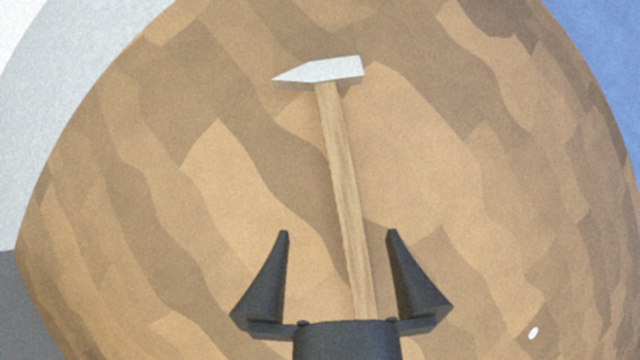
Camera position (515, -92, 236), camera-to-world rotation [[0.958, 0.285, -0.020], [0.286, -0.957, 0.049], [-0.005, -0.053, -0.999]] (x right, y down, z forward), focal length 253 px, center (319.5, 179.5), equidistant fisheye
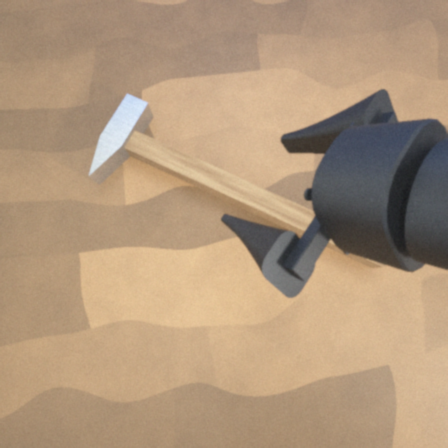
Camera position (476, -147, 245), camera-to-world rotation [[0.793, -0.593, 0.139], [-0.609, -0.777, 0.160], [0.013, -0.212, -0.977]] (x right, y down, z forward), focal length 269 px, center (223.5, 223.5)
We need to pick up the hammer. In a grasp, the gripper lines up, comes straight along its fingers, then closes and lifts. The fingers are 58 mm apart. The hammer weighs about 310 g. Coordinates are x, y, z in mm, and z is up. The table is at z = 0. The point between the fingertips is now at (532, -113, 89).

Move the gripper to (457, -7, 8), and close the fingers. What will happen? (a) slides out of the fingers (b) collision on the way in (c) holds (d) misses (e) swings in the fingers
b

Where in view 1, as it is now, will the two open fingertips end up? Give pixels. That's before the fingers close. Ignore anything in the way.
(260, 93) and (319, 91)

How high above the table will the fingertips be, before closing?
8 mm

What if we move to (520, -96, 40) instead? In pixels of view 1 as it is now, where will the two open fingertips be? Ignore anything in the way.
(288, 200) and (362, 199)

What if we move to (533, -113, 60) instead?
(296, 230) and (378, 229)
